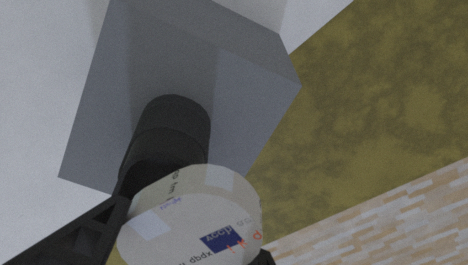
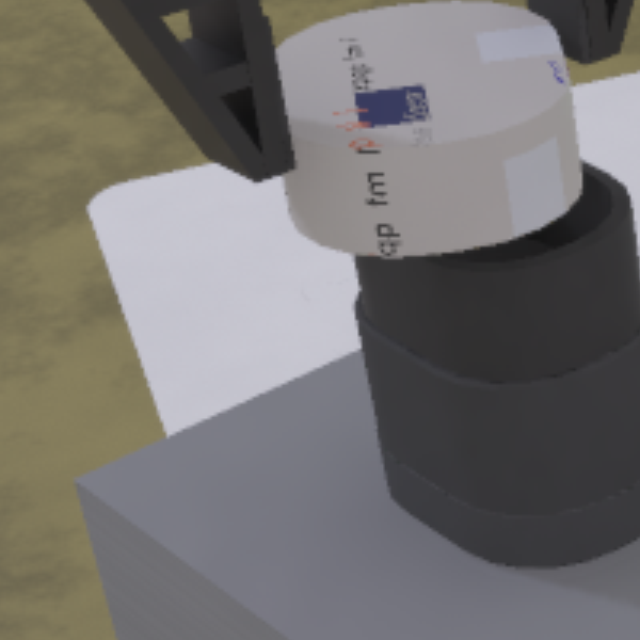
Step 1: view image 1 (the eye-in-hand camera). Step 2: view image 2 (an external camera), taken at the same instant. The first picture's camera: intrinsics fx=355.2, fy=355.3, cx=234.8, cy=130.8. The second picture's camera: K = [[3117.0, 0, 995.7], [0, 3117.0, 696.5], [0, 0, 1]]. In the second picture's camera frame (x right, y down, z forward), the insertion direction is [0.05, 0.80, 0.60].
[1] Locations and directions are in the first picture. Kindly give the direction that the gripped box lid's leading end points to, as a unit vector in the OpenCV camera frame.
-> [0.05, -0.53, 0.84]

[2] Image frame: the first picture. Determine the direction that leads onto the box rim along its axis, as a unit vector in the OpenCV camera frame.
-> [-0.02, -0.52, 0.86]

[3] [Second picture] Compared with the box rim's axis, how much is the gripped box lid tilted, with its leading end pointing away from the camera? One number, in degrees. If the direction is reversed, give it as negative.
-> -4

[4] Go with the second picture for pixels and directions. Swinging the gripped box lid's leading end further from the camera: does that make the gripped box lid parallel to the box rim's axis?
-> Yes

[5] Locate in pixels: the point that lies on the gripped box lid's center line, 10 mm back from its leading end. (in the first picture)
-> (190, 234)

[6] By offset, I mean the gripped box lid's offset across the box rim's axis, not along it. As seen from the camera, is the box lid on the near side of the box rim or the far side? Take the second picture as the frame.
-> near

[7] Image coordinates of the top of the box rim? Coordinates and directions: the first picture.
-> (155, 197)

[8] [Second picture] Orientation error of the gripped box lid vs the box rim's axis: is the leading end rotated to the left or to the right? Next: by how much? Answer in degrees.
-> 1° left

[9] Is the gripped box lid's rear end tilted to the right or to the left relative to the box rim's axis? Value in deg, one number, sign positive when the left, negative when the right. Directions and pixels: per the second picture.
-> -1

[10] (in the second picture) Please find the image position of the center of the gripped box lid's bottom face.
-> (432, 176)

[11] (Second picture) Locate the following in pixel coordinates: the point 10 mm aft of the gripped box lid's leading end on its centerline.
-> (421, 102)

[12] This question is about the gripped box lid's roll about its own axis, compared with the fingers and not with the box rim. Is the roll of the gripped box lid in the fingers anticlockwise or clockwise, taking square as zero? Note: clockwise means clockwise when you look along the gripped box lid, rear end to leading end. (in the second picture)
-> Clockwise

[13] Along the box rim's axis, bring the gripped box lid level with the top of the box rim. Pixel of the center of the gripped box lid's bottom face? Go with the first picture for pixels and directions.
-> (197, 190)

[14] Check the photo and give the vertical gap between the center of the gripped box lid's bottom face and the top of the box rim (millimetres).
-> 12

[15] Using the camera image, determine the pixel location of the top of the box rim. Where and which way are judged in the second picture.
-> (485, 197)

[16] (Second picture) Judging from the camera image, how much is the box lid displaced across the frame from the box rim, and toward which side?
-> 6 mm toward the left

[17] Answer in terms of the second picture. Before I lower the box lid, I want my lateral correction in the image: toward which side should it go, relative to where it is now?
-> The right.

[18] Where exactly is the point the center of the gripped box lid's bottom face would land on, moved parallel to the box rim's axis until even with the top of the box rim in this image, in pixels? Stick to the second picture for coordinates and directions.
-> (447, 259)

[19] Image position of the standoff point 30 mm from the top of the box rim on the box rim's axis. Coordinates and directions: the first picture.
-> (138, 261)

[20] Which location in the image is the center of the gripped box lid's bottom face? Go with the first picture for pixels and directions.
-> (194, 212)

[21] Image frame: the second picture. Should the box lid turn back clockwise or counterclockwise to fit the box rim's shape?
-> counterclockwise

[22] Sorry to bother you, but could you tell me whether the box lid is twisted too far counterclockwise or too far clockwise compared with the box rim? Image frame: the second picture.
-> Clockwise

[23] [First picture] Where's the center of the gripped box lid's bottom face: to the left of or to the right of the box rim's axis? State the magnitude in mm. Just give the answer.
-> 15 mm right

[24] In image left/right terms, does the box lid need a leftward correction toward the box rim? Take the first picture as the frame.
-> Yes
